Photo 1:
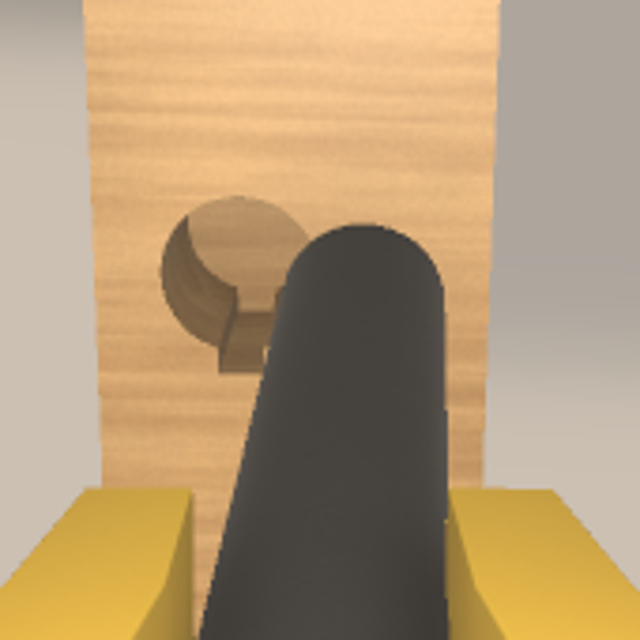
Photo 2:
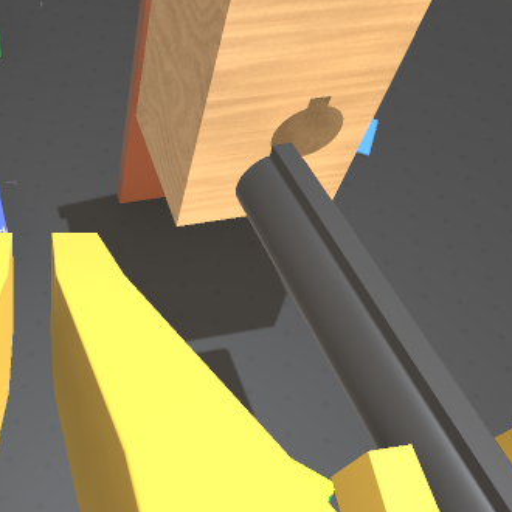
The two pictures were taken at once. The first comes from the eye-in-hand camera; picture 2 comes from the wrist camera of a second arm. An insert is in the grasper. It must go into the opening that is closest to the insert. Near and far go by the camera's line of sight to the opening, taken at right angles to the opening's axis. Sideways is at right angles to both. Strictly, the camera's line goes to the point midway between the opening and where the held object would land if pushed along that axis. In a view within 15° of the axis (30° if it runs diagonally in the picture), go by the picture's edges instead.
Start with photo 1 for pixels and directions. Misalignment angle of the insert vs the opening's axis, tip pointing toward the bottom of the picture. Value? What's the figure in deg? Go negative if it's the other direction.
-5.8
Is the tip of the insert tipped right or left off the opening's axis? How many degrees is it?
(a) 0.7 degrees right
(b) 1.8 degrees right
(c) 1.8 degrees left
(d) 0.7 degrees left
b
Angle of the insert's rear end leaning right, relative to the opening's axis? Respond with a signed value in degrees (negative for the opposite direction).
-1.8
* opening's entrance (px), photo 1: (239, 275)
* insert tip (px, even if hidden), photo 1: (363, 300)
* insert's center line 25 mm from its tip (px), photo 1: (355, 376)
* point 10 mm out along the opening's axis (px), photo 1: (233, 292)
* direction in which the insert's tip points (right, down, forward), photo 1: [0.04, -0.41, 0.91]
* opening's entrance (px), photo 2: (306, 132)
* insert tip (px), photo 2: (270, 179)
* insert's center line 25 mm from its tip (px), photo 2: (313, 248)
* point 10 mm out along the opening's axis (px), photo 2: (321, 159)
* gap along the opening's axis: 14 mm
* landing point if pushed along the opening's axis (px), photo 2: (251, 141)
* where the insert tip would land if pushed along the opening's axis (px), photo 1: (364, 274)
